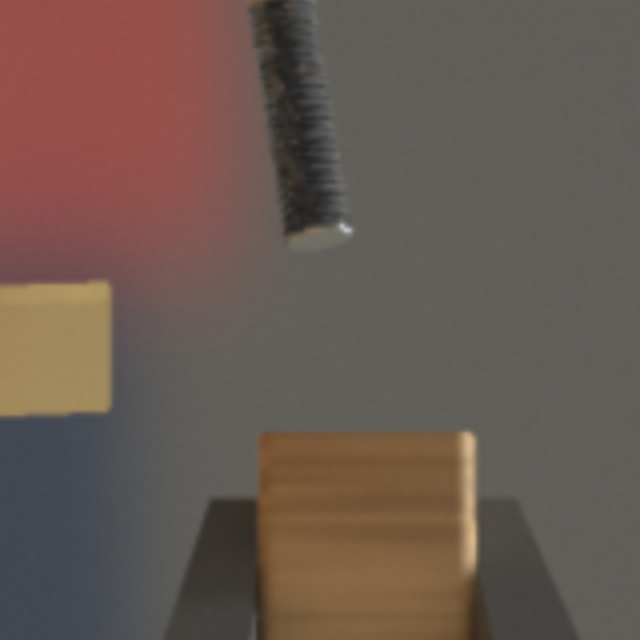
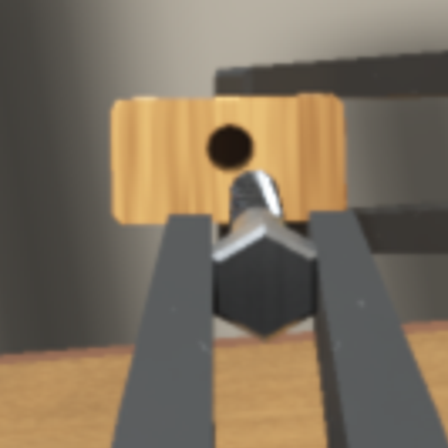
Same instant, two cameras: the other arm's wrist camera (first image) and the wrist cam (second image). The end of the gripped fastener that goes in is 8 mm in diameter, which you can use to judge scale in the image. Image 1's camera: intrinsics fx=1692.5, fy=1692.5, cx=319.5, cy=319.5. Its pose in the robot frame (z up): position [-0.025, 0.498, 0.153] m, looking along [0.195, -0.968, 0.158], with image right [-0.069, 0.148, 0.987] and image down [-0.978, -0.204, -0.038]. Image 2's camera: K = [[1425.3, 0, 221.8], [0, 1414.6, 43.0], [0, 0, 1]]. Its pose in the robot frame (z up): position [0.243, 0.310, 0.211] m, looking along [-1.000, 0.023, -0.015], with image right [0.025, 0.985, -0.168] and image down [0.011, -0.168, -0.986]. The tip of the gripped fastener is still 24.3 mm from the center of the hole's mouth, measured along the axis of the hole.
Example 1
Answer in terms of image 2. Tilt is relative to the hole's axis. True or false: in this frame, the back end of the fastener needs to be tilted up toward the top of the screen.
True
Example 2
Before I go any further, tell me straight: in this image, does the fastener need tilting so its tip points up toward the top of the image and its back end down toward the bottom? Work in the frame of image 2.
No
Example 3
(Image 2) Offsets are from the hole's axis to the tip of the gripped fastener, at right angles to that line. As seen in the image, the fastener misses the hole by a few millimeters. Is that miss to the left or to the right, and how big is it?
To the right, 4 mm
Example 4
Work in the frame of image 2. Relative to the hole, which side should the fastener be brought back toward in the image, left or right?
Left
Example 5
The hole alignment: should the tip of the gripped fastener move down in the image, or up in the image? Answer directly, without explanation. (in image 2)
up
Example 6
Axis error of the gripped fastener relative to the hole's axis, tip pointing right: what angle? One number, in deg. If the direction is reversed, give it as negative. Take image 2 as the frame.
-0.5
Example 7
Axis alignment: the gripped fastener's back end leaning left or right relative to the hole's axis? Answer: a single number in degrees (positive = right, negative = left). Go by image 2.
0.5
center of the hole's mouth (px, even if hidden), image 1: (380, 459)
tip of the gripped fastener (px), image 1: (319, 240)
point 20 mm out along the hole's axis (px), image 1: (378, 285)
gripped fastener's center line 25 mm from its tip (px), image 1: (285, 34)
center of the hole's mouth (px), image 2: (230, 148)
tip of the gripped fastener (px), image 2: (253, 193)
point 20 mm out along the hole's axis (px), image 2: (230, 150)
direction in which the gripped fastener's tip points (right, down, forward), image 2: [0.00, -0.10, 1.00]
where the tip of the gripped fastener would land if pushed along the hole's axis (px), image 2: (251, 187)
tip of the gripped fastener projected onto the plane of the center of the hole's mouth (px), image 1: (319, 455)
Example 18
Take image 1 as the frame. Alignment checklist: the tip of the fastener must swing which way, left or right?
left
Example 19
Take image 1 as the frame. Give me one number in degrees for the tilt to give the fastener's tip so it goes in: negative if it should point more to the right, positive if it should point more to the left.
+8.9°
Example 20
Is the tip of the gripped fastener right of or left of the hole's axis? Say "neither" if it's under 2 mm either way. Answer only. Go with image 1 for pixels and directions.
left
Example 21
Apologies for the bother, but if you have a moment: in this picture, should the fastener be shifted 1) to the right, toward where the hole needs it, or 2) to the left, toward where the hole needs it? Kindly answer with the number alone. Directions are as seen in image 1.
1
